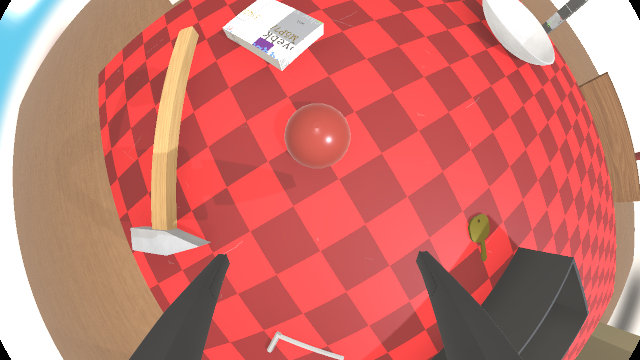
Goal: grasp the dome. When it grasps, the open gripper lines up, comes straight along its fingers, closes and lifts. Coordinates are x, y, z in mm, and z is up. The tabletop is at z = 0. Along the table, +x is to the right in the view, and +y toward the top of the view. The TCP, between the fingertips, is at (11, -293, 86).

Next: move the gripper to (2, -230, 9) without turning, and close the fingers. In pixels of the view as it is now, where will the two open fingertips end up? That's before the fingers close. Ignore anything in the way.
(254, 163) and (369, 161)

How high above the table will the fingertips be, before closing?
9 mm

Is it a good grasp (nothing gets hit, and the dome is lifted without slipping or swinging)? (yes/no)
no
